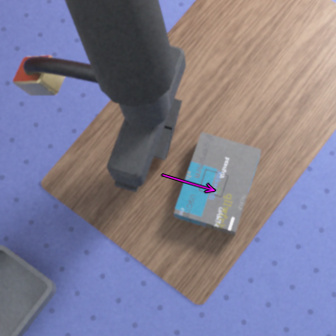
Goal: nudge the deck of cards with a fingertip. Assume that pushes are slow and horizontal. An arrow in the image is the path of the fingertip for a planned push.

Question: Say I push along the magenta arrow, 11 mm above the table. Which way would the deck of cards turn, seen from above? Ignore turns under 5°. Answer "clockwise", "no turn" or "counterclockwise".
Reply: counterclockwise
